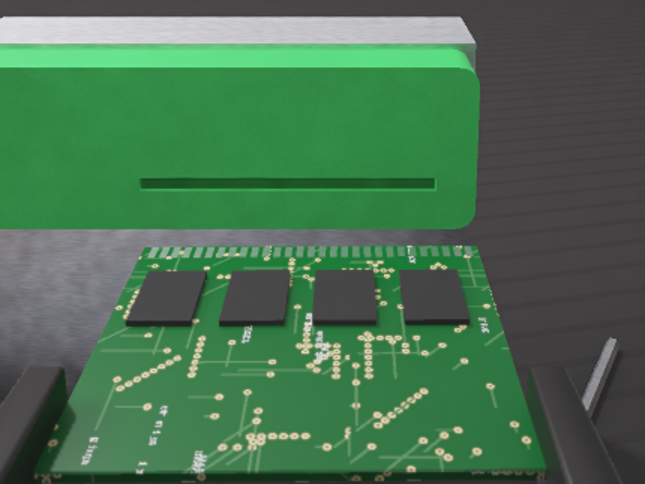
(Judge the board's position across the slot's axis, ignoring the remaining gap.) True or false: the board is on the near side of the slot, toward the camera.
False
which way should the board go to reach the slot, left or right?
left
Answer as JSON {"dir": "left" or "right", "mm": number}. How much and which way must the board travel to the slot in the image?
{"dir": "left", "mm": 6.4}
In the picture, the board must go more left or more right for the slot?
More left
